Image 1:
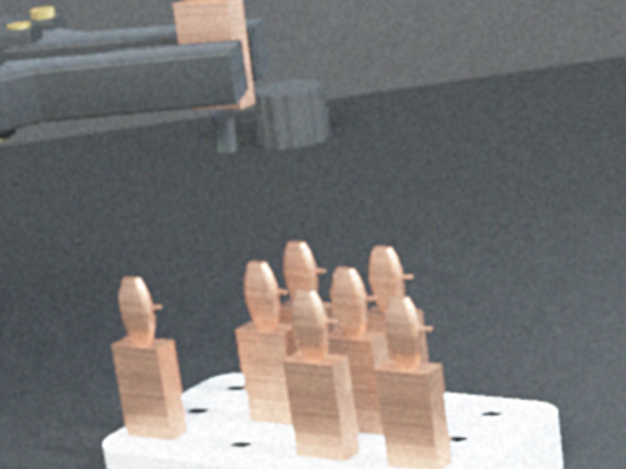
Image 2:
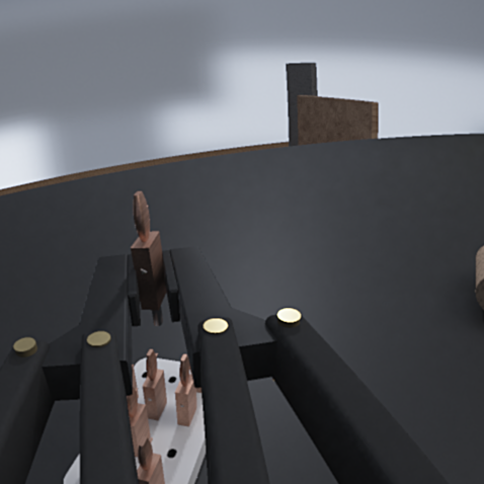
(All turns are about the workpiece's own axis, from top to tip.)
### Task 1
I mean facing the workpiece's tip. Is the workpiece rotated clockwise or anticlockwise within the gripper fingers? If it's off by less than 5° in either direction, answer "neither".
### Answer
Anticlockwise

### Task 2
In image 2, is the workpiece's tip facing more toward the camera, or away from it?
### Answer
Away
